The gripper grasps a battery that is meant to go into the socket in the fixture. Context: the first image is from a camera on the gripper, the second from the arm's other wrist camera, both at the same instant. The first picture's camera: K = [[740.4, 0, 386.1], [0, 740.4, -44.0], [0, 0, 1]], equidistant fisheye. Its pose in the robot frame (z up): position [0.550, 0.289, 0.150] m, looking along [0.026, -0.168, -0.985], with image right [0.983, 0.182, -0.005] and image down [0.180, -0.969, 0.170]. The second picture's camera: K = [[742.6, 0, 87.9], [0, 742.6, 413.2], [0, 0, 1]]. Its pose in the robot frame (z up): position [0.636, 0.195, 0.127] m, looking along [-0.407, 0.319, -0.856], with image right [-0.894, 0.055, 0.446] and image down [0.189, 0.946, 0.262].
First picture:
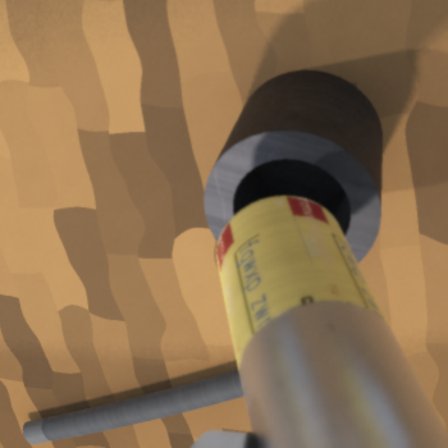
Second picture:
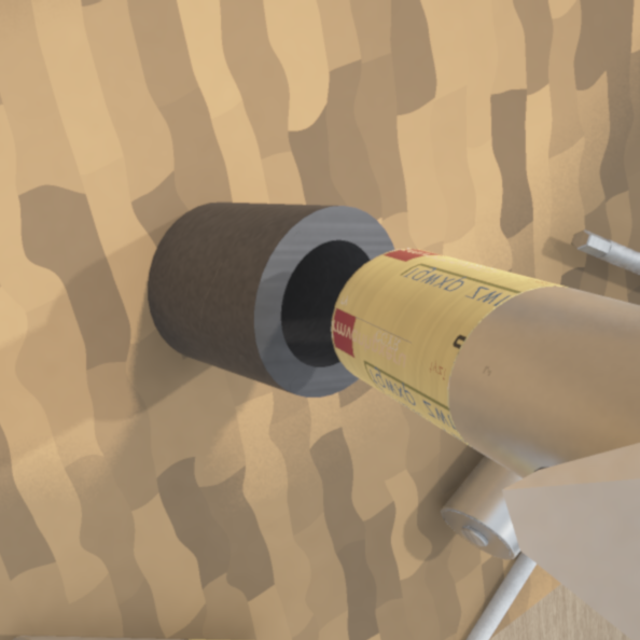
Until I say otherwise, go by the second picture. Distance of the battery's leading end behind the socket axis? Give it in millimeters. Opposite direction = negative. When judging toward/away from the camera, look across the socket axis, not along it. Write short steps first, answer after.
The second picture: tip at (394, 317), socket at (330, 305)
The first picture: tip at (280, 250), socket at (291, 212)
Let g be the gap along the axis, d the offset away from the second picture's camera, and s the offset downward in the second picture
s ≈ 0.1 mm
In the second picture it looks 9.6 mm out along the axis: 0.71 g + 0.7 d = 9.6
In the first picture it looks -0.2 mm across the axis (right is positive): -0.98 d + 0.19 s = -0.2
Solving: g = 13.3 mm, d = 0.2 mm
=> 0.2
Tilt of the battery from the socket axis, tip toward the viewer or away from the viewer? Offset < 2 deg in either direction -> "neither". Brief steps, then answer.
If it were straight, the battery would be seen about 50° from end-on
It's seen about 34° from end-on
Its back end leans 50 - 34 = 16° toward the viewer, so its tip points away from the viewer
=> away
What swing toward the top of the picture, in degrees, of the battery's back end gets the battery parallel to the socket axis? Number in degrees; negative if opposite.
7
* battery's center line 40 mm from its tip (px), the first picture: (340, 418)
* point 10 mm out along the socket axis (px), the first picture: (284, 240)
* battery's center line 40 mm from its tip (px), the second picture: (605, 407)
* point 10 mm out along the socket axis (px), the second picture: (377, 313)
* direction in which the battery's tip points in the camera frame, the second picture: [-0.16, -0.35, 0.92]
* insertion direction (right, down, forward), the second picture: [-0.45, -0.26, 0.86]
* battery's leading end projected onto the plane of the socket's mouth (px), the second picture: (331, 305)
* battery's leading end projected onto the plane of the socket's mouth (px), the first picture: (290, 211)
